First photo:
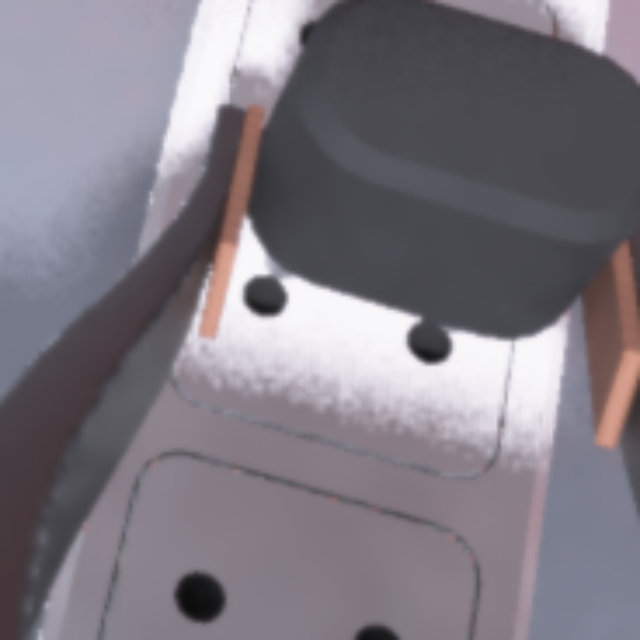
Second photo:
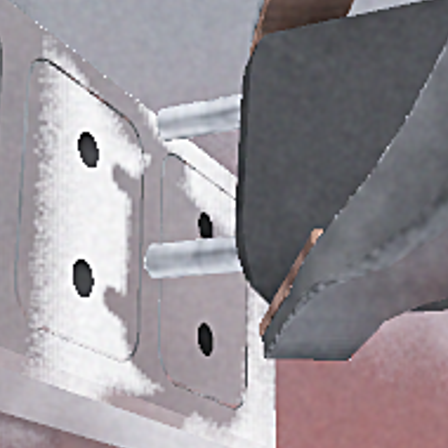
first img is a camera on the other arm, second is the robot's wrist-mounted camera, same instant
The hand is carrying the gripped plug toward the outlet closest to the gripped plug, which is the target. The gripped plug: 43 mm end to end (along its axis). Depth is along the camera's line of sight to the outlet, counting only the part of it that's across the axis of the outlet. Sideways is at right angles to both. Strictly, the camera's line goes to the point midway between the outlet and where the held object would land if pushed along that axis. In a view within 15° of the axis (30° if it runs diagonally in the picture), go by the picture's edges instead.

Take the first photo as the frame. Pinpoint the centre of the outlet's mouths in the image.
[346, 319]
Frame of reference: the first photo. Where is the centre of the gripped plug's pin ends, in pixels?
[366, 290]
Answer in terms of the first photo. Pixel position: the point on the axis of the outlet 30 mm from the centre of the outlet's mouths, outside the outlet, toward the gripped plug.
[402, 198]
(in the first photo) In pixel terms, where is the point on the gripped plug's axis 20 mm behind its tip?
[418, 210]
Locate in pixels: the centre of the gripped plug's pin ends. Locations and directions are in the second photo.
[156, 192]
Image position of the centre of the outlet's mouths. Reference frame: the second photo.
[85, 212]
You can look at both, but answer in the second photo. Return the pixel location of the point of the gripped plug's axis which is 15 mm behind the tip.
[262, 178]
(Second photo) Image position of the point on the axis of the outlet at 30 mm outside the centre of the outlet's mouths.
[288, 172]
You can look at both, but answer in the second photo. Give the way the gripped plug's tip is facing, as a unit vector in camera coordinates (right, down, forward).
[-0.82, 0.10, 0.56]
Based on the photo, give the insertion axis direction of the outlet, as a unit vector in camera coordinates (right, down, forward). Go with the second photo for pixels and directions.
[-0.83, 0.16, 0.54]
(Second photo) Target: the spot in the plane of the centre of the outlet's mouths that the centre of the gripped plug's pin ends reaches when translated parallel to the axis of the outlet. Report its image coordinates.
[77, 208]
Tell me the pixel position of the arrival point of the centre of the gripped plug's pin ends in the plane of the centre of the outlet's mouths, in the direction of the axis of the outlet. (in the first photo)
[344, 337]
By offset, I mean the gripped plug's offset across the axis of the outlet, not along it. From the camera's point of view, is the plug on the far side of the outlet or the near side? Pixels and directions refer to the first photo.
The near side
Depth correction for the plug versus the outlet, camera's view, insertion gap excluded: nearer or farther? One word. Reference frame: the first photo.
farther
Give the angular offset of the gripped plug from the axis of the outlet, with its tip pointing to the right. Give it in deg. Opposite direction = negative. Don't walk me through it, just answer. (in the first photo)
-3
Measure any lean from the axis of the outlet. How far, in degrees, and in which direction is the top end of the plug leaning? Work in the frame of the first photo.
3° to the right
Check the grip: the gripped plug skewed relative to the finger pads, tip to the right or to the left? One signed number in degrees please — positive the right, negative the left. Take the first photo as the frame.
-5
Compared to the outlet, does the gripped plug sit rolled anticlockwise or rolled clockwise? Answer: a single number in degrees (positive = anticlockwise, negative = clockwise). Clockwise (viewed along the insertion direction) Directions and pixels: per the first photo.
0
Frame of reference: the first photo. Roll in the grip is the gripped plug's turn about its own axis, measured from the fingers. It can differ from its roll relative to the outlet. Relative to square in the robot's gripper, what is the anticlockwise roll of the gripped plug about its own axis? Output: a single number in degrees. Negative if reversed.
0
